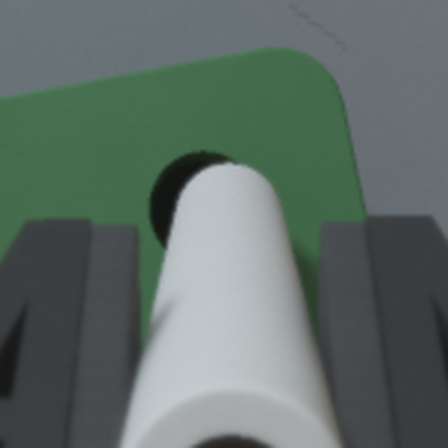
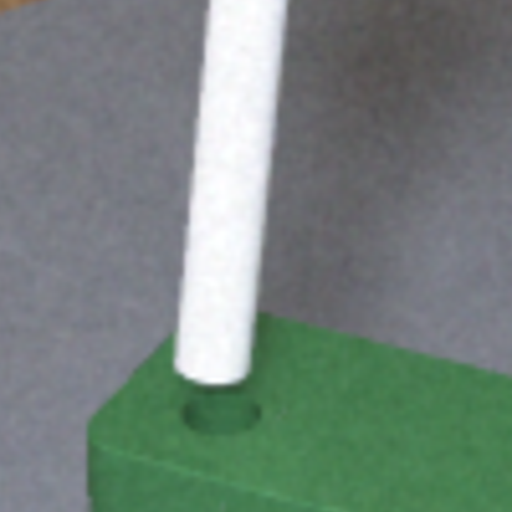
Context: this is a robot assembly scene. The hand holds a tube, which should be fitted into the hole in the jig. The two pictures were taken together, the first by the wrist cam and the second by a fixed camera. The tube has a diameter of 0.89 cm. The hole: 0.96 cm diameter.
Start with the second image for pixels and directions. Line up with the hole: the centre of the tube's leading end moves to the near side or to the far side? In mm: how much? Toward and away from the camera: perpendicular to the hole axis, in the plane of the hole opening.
near side, 2.0 mm
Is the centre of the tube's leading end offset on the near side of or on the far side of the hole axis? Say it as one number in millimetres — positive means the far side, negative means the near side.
2.0
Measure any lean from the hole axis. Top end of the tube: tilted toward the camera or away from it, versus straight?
Away
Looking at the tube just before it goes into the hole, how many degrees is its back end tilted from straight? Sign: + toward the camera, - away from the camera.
-5°
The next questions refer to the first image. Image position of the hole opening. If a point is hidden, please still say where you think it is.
[203, 208]
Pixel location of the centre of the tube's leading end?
[229, 219]
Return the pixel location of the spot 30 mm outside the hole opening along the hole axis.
[210, 200]
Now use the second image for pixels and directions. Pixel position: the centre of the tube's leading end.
[212, 365]
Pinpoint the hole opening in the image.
[221, 414]
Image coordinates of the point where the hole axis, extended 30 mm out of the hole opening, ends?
[217, 195]
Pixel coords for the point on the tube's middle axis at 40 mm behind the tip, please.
[243, 57]
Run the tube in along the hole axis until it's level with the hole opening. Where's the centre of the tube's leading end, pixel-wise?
[213, 404]
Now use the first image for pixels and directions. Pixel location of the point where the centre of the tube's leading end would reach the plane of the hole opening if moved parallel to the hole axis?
[227, 219]
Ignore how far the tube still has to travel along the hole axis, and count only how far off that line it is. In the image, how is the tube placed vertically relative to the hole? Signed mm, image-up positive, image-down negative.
-1.0 mm
